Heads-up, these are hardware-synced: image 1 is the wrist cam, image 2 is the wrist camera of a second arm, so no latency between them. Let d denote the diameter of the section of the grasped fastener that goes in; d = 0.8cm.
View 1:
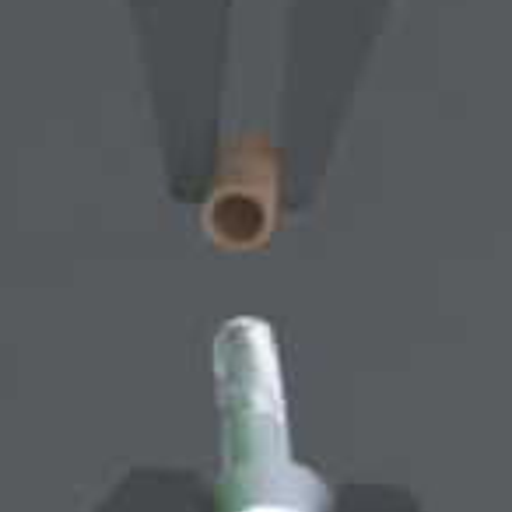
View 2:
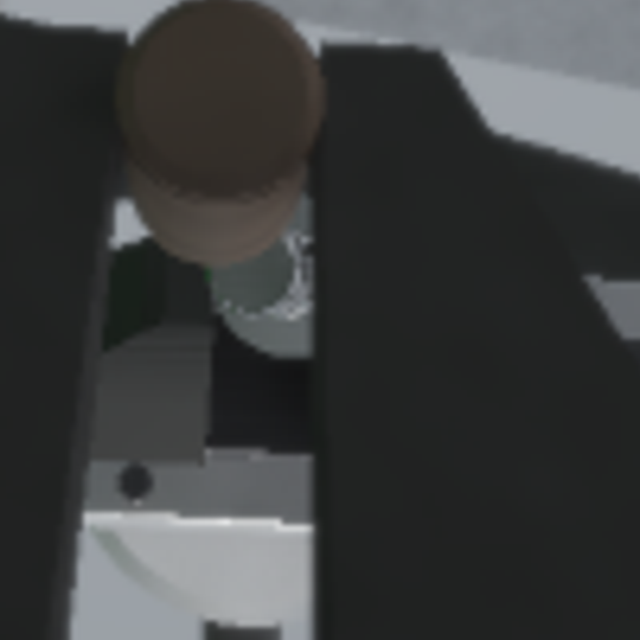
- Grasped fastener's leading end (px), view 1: (243, 341)
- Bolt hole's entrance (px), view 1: (237, 218)
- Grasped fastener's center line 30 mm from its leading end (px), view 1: (262, 504)
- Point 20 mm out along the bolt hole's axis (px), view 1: (228, 273)
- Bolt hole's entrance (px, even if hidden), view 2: (215, 176)
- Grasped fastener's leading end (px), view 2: (252, 267)
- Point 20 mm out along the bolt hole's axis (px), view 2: (212, 226)
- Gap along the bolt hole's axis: 39.6 mm
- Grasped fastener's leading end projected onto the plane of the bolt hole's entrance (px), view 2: (268, 180)
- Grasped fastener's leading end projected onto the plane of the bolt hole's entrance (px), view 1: (259, 220)
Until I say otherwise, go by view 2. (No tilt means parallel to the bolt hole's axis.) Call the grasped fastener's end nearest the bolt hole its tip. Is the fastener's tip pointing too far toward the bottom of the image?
Yes
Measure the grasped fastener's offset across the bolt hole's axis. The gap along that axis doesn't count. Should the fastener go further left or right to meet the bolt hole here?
left
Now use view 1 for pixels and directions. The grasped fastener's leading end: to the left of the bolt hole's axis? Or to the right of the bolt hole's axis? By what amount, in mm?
Right, 3.5 mm
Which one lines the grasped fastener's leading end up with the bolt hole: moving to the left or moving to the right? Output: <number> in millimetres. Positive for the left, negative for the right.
3.5
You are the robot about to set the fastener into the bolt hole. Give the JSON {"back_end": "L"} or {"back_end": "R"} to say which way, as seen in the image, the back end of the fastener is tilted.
{"back_end": "R"}
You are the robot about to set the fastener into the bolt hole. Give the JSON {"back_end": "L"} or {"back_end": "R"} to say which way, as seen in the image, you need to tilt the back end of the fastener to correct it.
{"back_end": "L"}
